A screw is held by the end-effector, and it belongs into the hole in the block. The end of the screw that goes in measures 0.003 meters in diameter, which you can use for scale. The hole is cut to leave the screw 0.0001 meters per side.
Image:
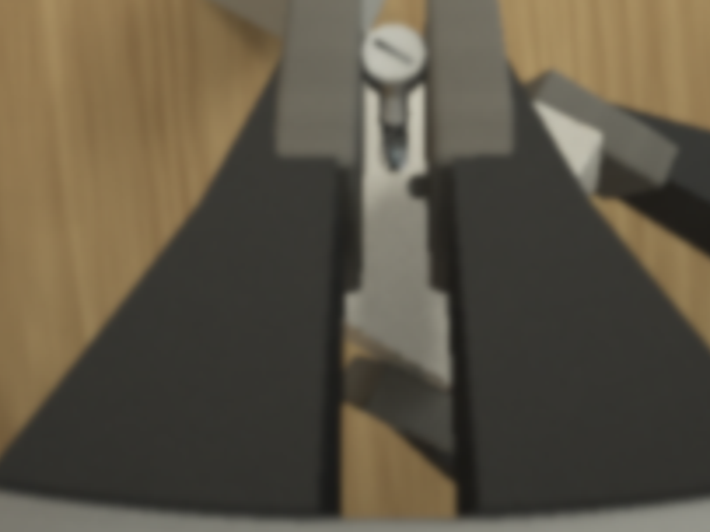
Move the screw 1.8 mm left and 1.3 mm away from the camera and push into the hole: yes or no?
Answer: No. That move goes the wrong way. Tilt the screw's back end 6.7° left and 2.1° away from the camera, pivoting on its leading end. Shift the screw 1.8 mm right and 1.3 mm away from the camera. Then slide it straight in.
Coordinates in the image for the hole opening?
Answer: (420,185)
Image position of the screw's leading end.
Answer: (394,160)
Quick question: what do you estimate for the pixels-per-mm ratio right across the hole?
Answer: 8.8
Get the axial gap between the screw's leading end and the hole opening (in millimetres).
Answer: 12.4
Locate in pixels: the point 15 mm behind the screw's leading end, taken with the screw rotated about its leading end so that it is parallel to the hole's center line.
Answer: (373,99)
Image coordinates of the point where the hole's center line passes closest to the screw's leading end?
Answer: (407,144)
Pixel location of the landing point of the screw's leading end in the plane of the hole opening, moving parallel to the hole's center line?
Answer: (408,200)
